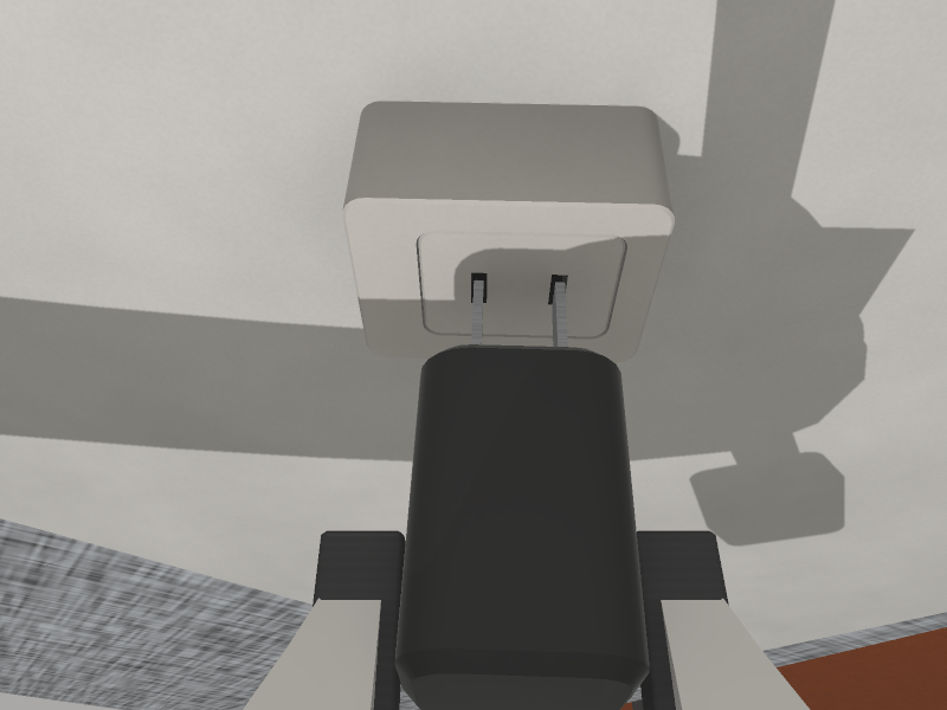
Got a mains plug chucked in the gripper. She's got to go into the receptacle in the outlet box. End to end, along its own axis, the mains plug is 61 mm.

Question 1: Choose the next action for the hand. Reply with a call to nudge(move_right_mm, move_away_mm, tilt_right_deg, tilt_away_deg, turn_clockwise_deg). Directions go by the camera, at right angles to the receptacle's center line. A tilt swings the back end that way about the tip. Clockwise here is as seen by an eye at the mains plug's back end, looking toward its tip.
nudge(0.0, 0.5, 0, 0, 0)
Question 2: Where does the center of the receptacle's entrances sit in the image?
x=518, y=289
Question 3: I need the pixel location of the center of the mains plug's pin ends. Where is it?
x=518, y=292
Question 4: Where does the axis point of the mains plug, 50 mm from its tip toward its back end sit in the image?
x=518, y=604
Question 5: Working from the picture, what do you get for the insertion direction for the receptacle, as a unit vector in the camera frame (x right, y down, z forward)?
[0.03, -0.81, 0.59]
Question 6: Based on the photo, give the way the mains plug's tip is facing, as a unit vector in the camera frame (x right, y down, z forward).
[0.03, -0.81, 0.59]
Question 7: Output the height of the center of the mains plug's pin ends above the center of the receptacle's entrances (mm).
1.2 mm
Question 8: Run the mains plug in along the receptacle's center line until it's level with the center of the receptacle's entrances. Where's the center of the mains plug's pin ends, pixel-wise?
x=518, y=287
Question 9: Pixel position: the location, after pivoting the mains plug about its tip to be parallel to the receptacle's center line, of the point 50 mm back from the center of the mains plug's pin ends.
x=519, y=605
